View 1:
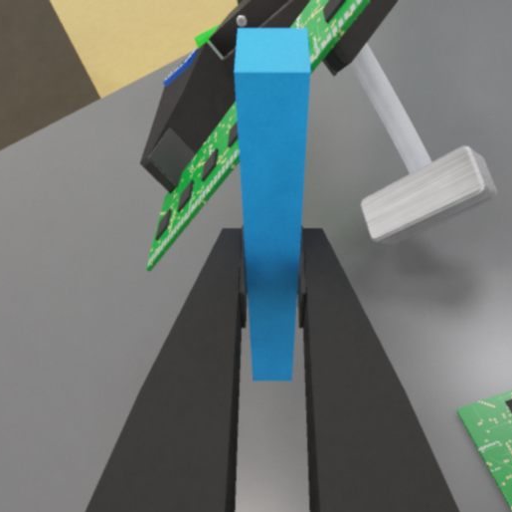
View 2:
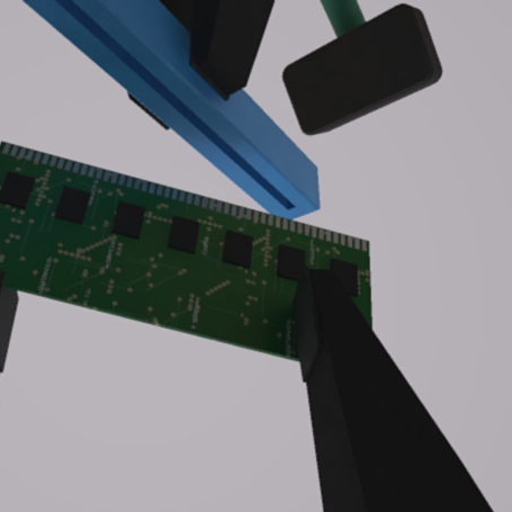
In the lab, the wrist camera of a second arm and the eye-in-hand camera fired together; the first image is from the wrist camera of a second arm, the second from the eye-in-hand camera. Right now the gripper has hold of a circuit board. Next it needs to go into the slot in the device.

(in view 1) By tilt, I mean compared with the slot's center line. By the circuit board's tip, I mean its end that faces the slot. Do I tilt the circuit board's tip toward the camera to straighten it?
No.
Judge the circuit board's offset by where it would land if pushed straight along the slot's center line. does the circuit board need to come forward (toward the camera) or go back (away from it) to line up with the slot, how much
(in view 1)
back, 13.7 mm
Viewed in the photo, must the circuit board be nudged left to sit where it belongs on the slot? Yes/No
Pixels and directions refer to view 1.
No
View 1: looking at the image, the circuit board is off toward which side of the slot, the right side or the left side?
the left side
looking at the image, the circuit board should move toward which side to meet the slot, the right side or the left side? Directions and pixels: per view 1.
the right side
